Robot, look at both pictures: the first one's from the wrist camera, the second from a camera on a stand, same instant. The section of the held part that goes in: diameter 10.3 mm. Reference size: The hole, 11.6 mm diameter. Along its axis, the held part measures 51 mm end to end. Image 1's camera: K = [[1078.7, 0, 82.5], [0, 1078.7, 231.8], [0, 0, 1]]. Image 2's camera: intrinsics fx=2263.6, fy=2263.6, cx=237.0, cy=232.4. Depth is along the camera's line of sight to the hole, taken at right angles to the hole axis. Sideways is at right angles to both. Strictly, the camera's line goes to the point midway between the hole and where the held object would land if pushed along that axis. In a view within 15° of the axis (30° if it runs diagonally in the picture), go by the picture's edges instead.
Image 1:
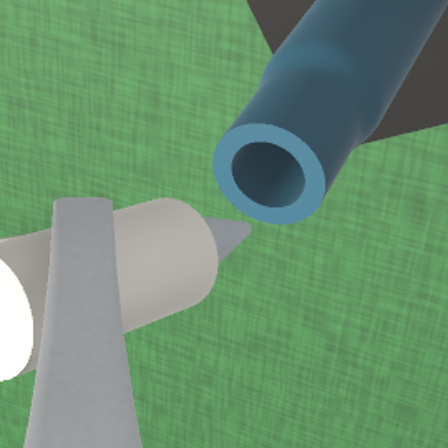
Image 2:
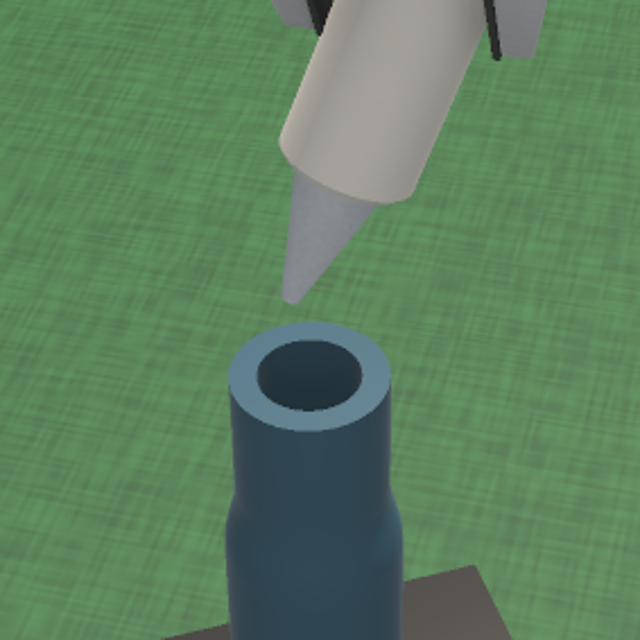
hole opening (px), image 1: (267, 175)
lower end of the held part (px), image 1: (245, 228)
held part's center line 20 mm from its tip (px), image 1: (157, 258)
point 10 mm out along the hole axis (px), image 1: (242, 211)
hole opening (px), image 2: (309, 374)
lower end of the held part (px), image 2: (289, 298)
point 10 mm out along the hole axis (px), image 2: (307, 305)
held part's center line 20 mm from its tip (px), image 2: (357, 137)
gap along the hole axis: 11.5 mm
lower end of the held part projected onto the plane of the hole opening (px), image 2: (292, 379)
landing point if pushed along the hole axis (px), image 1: (273, 185)

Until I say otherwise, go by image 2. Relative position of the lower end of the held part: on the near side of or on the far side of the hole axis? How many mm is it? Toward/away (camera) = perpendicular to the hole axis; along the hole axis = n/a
0.6 mm to the near side

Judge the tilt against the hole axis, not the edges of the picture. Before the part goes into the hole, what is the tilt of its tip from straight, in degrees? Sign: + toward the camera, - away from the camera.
+11.2°

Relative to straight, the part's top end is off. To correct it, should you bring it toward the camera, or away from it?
toward

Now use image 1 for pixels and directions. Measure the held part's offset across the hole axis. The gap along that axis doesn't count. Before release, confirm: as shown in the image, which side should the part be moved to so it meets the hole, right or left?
Left
